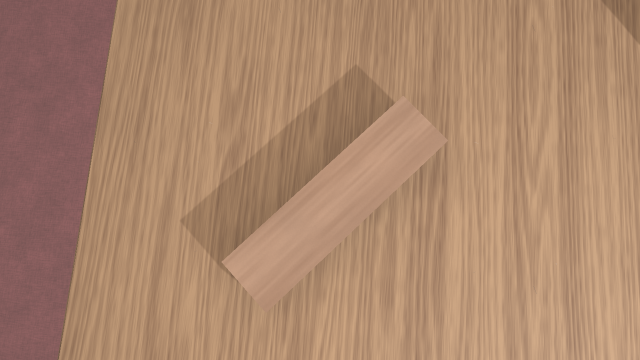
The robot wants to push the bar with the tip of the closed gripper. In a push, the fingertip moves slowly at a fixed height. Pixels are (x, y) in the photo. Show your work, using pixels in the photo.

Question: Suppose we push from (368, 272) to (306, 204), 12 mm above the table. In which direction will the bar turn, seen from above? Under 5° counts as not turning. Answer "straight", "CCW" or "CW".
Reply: Center of mass: (336, 201)
Looking along the push, its line passes 14 mm left of the center of mass.
Pushing on the left turns it clockwise.
Answer: CW
